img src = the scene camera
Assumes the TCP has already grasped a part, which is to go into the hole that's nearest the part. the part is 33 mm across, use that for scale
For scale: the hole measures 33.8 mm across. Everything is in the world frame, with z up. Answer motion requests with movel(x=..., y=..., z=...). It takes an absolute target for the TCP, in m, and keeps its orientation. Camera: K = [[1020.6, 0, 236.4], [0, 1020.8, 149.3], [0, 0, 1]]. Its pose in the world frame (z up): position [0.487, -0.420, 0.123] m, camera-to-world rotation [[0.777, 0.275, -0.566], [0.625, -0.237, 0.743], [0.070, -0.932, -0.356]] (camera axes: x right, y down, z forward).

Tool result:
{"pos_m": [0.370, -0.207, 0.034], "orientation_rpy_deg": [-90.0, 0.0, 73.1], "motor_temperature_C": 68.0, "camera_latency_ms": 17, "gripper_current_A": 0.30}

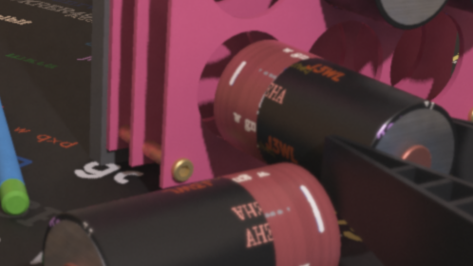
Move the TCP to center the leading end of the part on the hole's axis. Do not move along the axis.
movel(x=0.370, y=-0.206, z=0.034)
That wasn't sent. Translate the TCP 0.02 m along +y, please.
movel(x=0.370, y=-0.187, z=0.034)
